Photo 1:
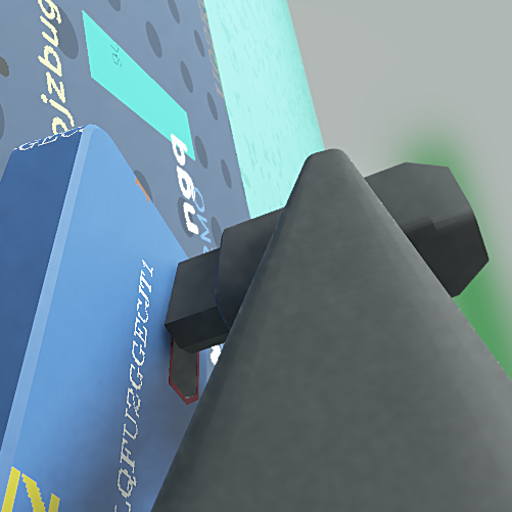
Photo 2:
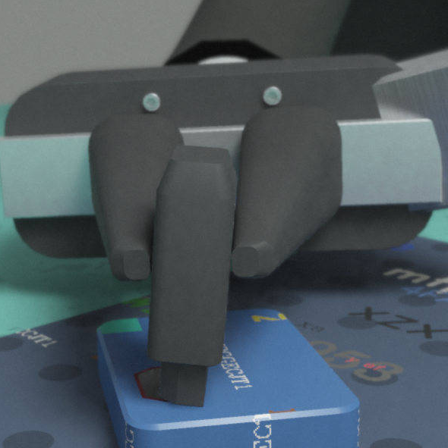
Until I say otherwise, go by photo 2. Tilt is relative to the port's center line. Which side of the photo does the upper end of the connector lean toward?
The right.
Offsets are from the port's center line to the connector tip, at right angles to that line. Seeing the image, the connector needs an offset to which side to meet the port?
The left
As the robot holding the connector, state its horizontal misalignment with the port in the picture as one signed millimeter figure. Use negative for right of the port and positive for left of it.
-4.0 mm
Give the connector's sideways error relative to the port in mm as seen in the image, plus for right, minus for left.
+4.0 mm
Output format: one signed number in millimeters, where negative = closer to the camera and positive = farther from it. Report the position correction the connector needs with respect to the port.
4.4
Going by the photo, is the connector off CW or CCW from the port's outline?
It's off 15° CW.
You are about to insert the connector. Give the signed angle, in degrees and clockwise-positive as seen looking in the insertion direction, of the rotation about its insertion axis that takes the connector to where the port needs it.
-15°
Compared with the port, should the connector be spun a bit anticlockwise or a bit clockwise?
anticlockwise
